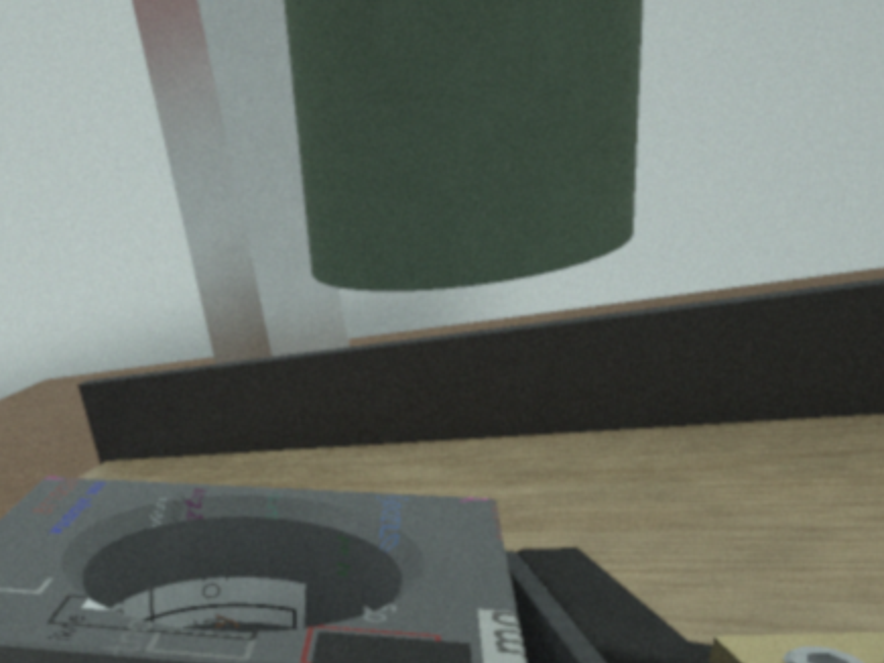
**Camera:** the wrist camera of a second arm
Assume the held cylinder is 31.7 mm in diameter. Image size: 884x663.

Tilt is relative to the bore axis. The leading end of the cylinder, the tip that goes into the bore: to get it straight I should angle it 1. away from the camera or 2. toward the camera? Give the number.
2

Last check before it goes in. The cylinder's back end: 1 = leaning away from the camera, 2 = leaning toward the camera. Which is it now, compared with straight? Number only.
2

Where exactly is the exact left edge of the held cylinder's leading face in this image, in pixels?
[311, 271]

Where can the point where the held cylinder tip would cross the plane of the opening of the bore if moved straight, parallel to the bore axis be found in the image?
[441, 508]

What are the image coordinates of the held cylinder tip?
[465, 249]

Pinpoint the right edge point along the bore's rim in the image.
[403, 560]

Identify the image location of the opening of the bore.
[240, 552]

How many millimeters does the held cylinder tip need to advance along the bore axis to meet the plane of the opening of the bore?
28.2 mm

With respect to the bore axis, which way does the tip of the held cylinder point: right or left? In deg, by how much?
right, 8°

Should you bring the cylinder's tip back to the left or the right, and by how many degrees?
The left, 8°

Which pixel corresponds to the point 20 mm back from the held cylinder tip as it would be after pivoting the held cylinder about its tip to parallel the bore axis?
[485, 29]

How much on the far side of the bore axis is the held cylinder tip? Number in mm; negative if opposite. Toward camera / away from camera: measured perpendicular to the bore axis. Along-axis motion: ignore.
16.3
